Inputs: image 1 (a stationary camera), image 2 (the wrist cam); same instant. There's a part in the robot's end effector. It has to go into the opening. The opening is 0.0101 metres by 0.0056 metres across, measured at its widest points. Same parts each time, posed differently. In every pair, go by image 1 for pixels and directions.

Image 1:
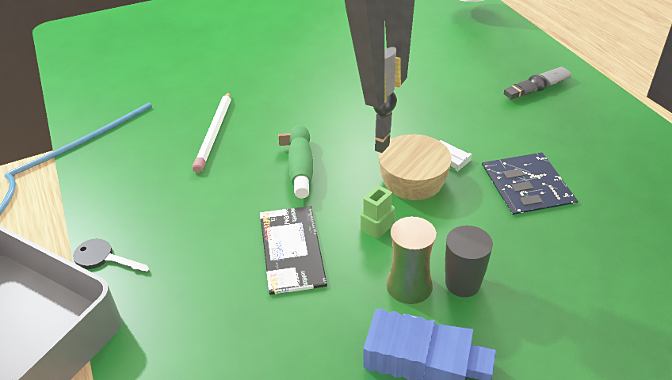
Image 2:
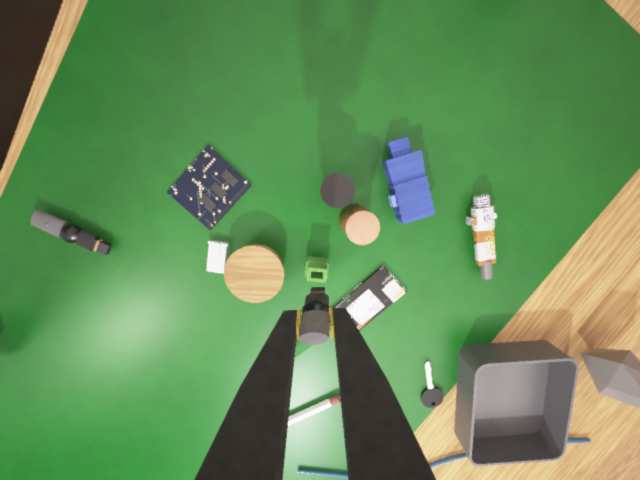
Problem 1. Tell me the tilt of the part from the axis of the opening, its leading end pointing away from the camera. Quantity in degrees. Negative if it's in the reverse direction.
-2

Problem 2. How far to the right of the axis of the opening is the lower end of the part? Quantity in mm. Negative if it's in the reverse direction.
+2.0

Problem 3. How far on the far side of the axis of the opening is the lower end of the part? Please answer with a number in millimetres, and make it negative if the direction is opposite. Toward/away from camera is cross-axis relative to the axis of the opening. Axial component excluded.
-1.4

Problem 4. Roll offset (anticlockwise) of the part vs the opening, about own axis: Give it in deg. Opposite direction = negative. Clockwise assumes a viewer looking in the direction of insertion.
+9

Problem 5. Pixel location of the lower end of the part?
x=382, y=148

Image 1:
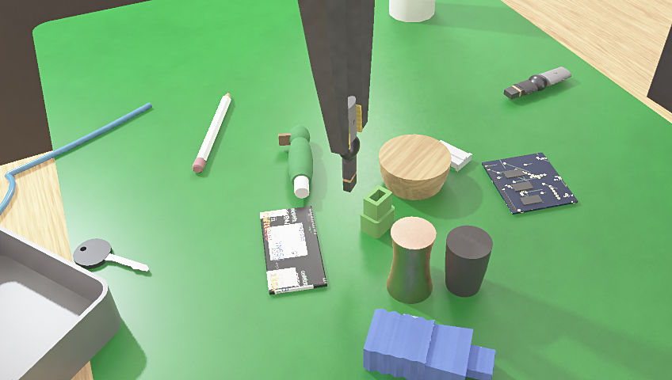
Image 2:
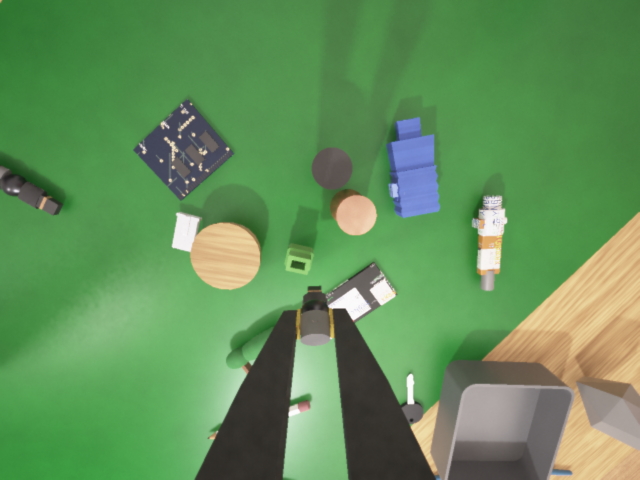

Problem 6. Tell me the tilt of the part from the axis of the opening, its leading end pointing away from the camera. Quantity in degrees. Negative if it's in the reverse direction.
0

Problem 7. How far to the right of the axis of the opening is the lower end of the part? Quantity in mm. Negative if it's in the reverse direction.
-17.3

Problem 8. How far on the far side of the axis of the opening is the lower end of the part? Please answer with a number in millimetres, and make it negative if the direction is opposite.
-4.7

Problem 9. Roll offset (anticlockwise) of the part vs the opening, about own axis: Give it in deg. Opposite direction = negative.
+16

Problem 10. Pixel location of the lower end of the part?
x=349, y=187

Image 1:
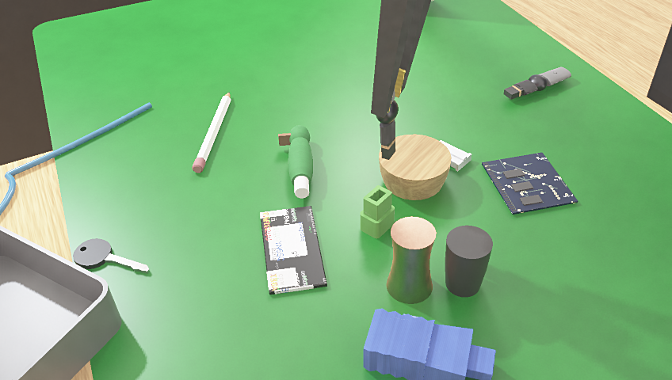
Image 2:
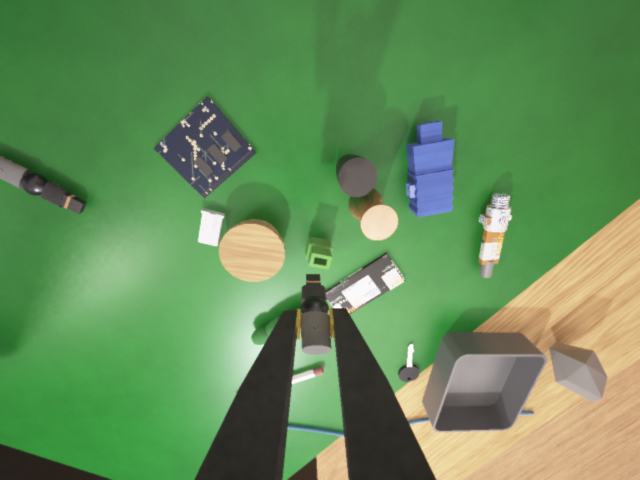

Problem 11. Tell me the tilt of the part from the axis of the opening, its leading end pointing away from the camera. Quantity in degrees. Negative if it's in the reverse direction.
-2

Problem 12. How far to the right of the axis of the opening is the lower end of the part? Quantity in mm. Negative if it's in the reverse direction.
+6.1

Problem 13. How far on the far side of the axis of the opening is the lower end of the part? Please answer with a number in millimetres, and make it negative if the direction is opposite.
+5.3

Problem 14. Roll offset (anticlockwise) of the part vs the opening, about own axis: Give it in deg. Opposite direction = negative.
+11

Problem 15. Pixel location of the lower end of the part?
x=388, y=155

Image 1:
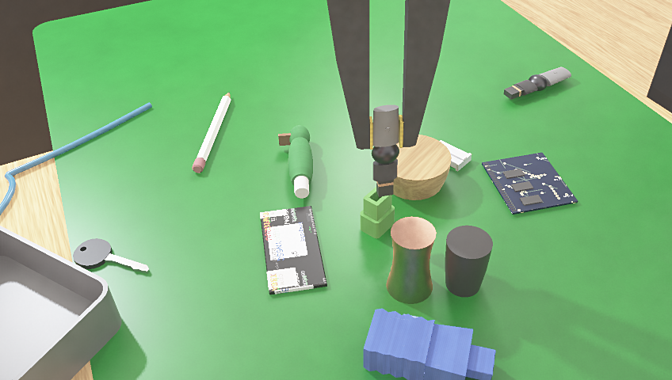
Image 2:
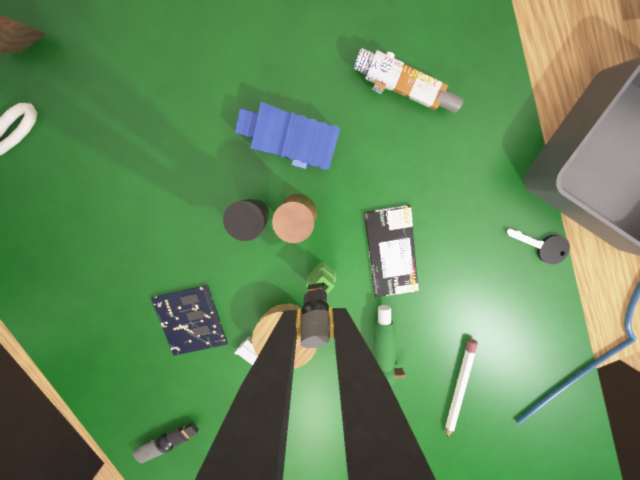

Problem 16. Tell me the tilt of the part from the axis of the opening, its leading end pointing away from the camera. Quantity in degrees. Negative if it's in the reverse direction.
-2

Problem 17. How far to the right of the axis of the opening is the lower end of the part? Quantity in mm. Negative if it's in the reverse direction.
+4.4

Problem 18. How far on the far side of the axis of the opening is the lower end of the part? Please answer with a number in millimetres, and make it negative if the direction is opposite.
-3.9

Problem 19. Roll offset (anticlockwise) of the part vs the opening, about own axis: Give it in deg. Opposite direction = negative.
-38

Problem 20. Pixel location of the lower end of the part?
x=384, y=193

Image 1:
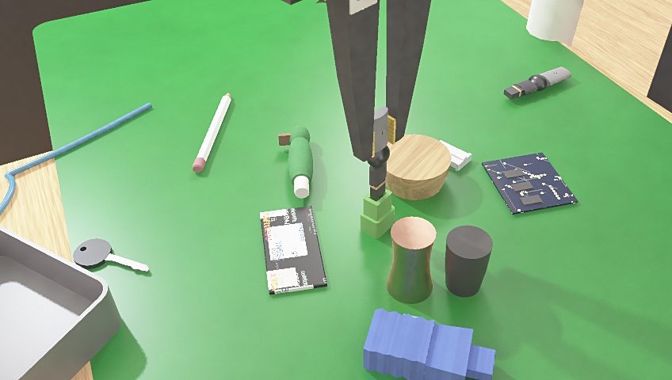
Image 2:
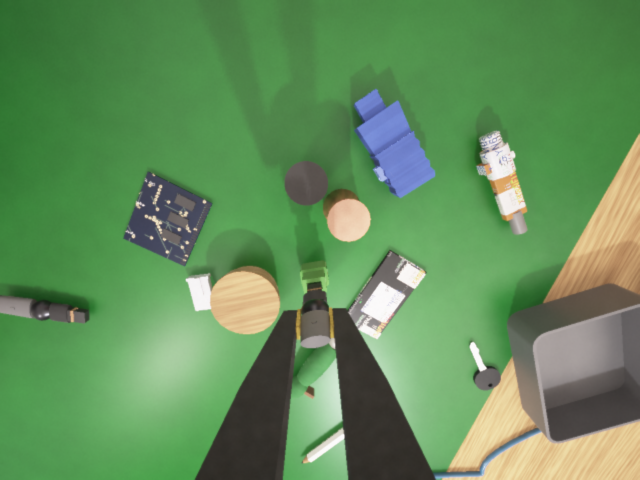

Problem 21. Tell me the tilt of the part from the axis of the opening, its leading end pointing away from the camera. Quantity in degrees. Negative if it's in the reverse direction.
0

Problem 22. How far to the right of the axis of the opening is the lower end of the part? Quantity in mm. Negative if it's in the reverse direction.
0.0

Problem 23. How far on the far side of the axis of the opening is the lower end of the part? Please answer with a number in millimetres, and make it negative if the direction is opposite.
0.0

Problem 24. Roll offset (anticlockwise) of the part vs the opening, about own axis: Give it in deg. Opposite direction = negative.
0

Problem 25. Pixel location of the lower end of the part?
x=377, y=194
